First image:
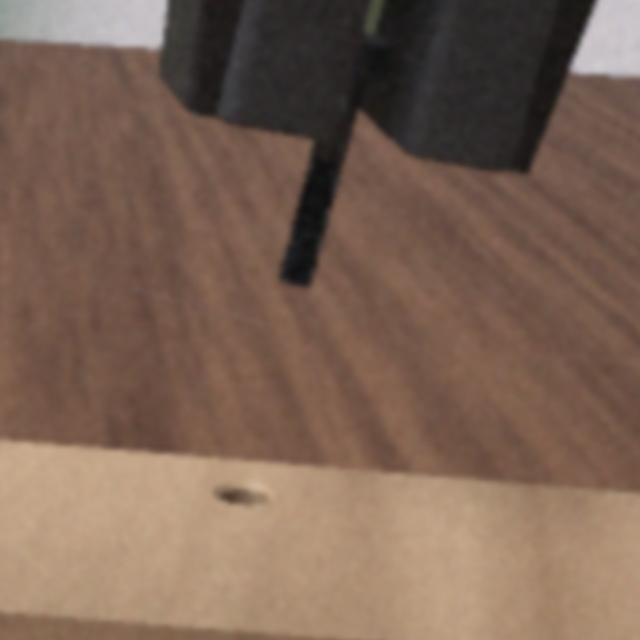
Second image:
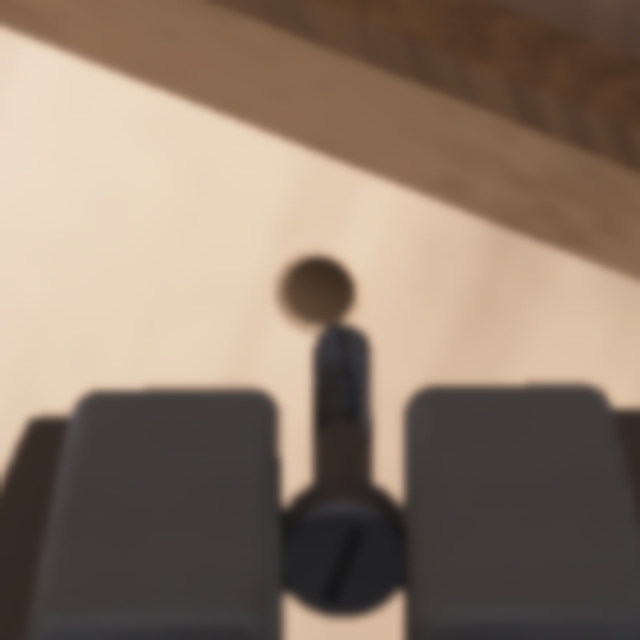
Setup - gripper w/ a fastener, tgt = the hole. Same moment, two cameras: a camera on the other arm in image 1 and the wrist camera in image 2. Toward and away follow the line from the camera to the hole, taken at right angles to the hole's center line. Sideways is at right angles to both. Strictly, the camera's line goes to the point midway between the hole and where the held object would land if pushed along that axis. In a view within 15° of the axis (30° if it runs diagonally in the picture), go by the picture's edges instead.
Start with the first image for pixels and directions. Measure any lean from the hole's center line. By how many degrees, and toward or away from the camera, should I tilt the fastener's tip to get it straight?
2.8 degrees, toward the camera.

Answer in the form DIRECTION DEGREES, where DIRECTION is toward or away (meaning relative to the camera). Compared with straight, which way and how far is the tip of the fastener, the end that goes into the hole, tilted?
away 2.8

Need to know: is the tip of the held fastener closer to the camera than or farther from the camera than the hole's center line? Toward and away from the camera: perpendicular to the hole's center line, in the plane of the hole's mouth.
Farther

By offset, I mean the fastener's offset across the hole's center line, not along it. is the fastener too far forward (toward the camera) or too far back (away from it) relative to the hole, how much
too far back, 4.1 mm

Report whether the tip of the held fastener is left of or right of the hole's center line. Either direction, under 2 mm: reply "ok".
Right

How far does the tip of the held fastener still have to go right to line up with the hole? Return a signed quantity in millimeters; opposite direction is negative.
-2.7

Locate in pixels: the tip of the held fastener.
(294, 281)

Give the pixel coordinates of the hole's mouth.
(244, 493)

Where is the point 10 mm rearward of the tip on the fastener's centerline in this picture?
(325, 164)

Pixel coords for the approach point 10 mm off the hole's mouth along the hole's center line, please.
(253, 373)

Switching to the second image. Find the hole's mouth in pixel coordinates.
(318, 293)

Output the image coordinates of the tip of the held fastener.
(341, 348)

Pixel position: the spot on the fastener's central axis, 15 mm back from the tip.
(342, 498)

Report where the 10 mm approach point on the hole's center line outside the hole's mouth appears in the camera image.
(288, 356)

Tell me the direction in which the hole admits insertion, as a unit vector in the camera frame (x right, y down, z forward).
[0.12, -0.24, 0.96]

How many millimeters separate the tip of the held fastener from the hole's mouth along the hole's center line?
16.7 mm

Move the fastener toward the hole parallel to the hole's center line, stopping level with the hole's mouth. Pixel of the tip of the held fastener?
(386, 243)

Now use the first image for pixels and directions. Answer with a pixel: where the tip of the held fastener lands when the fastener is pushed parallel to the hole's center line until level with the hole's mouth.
(280, 477)
